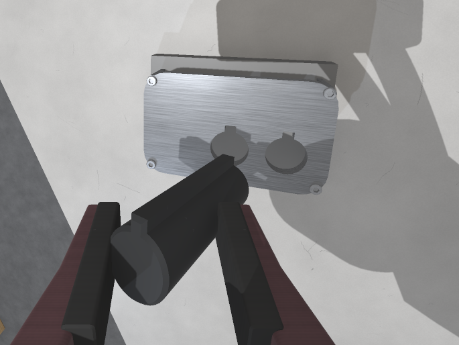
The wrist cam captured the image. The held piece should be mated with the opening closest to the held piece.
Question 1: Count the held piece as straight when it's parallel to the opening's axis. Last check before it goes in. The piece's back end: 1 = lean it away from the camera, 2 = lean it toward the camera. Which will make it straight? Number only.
1
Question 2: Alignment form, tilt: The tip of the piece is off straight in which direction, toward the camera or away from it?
The tip is off straight by 7° away from the camera.
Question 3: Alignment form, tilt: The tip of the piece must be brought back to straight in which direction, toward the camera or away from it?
The tip must be brought back 7° toward the camera.
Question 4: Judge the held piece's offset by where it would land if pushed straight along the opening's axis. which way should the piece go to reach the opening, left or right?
left
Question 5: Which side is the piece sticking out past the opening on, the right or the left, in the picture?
right
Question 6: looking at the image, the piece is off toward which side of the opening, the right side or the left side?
the right side
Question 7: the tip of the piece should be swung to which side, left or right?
left
